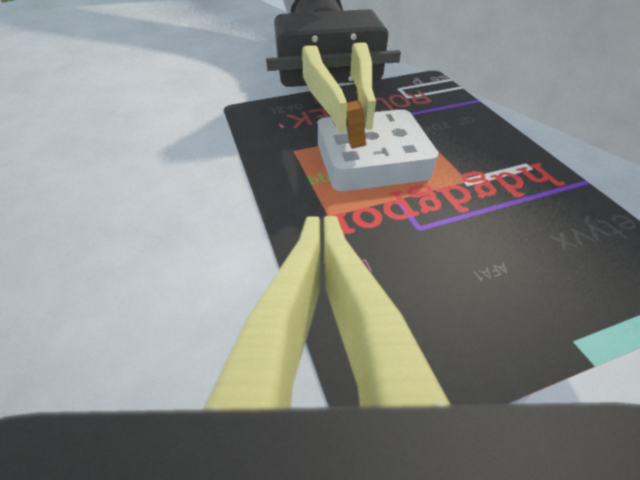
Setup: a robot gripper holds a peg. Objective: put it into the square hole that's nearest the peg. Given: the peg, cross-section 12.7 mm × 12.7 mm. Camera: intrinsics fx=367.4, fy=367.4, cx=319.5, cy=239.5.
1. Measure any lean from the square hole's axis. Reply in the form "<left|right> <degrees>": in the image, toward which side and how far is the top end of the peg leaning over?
left 10.8
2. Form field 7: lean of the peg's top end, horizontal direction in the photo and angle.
Left, 10.8°
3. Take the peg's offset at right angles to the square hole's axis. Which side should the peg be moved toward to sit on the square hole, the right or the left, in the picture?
left
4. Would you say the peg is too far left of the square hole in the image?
No
